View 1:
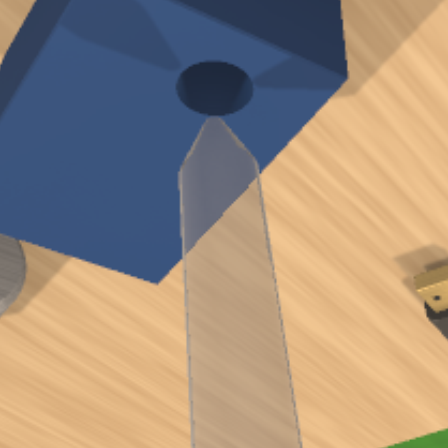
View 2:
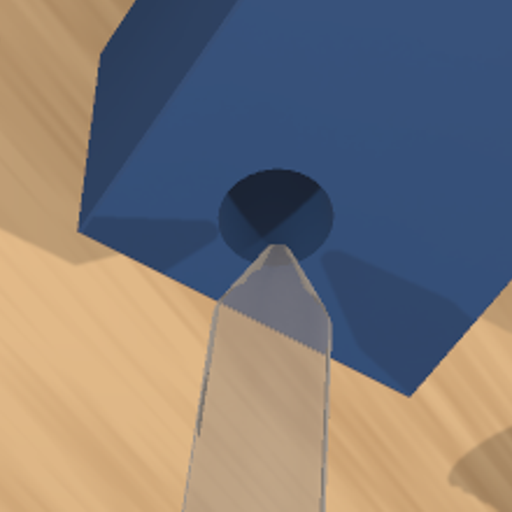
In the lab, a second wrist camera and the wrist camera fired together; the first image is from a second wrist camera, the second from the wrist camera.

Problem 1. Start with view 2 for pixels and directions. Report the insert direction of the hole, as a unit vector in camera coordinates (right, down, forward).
[-0.01, -0.38, 0.92]

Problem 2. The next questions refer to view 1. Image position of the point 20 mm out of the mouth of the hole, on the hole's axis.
(205, 202)

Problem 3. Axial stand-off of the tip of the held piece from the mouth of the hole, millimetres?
6.4 mm

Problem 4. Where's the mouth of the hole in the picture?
(214, 89)

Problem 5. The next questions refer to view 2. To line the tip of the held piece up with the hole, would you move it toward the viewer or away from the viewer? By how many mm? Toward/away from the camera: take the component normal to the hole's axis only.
0.4 mm away

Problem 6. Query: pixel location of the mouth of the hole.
(275, 218)

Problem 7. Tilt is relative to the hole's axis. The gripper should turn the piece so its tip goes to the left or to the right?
So the tip goes to the left.

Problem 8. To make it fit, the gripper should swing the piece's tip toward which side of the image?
Left

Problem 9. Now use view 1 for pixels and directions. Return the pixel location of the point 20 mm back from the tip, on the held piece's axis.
(225, 239)

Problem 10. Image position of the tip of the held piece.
(213, 123)

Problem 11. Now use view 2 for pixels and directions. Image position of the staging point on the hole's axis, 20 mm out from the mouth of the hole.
(292, 356)

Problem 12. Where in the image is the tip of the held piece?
(278, 254)

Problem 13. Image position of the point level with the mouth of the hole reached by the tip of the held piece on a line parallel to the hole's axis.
(273, 215)

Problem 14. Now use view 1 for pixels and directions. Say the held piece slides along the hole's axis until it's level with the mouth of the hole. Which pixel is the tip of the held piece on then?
(216, 90)

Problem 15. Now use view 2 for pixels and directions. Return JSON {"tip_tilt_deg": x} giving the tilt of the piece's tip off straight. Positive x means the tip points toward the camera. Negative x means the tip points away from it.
{"tip_tilt_deg": 3}

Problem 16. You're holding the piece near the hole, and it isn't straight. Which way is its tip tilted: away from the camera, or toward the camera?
toward
